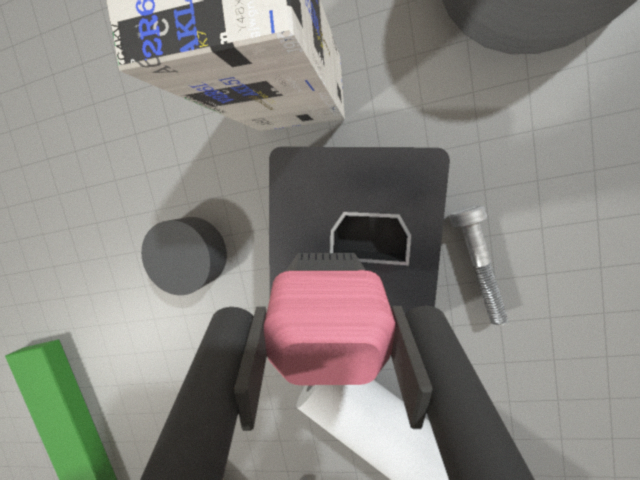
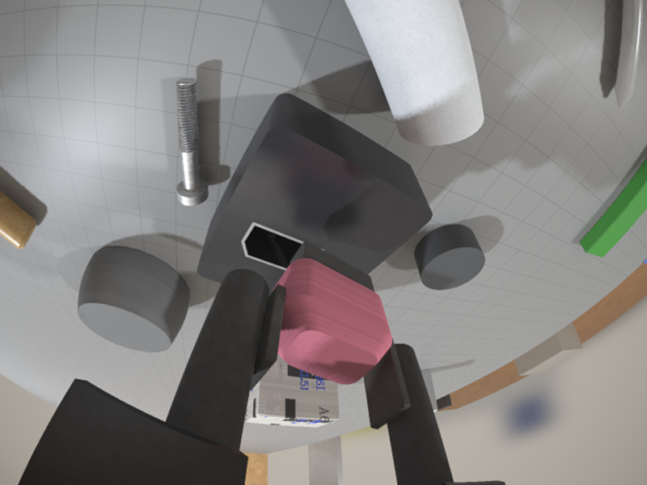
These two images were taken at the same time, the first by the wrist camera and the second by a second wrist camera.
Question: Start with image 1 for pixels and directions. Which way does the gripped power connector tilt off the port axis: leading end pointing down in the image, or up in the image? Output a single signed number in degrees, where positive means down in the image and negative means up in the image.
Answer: -17

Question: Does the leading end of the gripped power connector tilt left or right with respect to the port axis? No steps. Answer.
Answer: Left

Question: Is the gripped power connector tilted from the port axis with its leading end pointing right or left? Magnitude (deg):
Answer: Left, 12°

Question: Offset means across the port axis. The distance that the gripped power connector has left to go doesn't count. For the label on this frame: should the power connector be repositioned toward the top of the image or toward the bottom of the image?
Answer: Top

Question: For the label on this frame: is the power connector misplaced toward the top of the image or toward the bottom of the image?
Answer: Bottom
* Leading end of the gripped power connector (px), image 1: [325, 272]
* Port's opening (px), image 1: [369, 238]
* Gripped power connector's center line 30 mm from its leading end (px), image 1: [329, 354]
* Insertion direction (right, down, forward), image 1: [0.20, -0.18, 0.96]
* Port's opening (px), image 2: [278, 251]
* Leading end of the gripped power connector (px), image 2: [326, 275]
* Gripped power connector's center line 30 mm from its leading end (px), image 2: [330, 351]
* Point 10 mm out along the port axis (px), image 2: [277, 276]
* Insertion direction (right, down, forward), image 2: [-0.04, -0.74, 0.67]
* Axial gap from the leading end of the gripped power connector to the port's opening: 1.1 cm
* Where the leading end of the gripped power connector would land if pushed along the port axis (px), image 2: [324, 246]
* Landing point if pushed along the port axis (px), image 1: [332, 263]

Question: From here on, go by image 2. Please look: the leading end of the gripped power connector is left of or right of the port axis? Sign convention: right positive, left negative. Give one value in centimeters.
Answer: 1.4

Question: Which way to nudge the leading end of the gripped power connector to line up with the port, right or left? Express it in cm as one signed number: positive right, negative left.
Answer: -1.4
